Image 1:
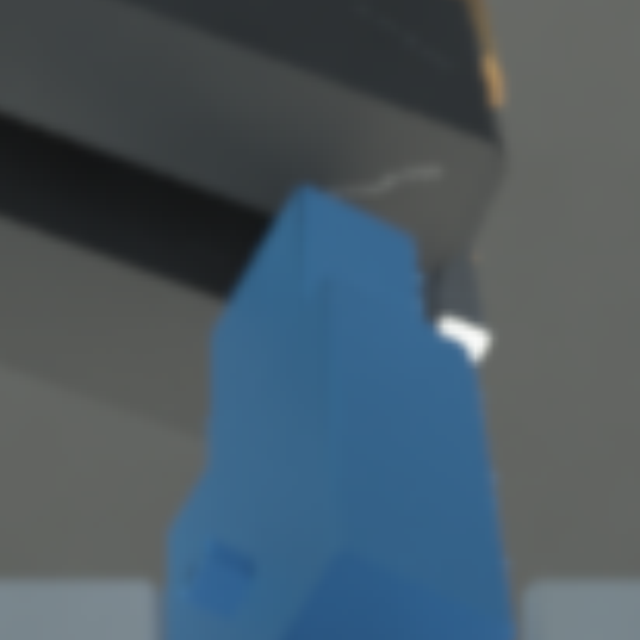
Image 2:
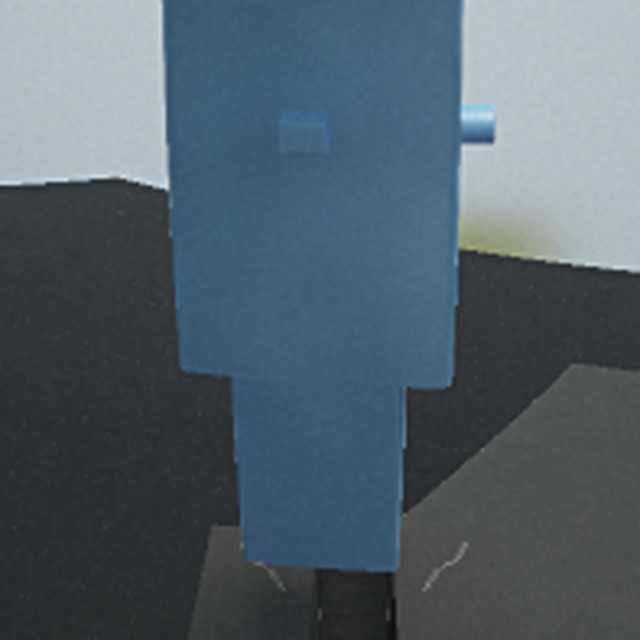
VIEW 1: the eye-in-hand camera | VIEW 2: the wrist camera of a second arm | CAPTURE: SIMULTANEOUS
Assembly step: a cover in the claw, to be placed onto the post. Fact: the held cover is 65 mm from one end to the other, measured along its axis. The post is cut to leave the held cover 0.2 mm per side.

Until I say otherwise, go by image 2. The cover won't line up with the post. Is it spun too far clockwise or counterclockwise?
It's spun 5.3° too far clockwise.

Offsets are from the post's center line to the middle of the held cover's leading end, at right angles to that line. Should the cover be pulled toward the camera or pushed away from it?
pushed

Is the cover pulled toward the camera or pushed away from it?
pulled

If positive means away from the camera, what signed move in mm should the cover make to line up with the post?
+8.2 mm

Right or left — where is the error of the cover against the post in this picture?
Left

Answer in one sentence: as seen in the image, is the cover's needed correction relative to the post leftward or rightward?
Its needed correction is rightward.

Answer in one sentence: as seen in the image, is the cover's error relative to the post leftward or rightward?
Its error is leftward.
